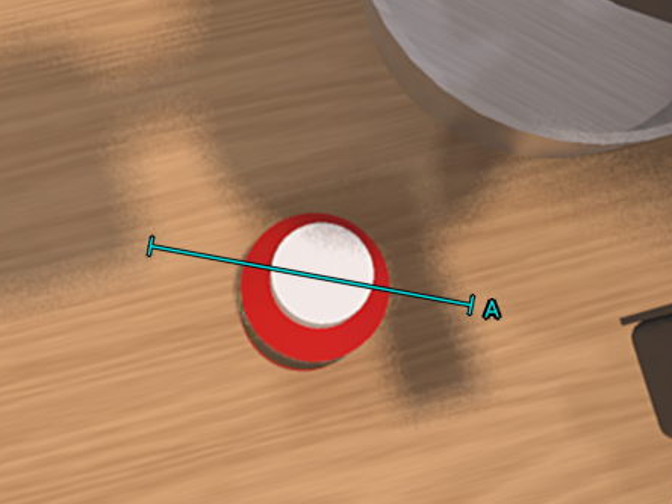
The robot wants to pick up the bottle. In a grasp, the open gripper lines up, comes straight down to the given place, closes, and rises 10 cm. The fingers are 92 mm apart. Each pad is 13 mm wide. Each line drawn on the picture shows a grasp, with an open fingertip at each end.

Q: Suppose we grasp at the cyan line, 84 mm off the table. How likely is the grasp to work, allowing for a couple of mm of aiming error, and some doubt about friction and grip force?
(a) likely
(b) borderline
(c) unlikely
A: a
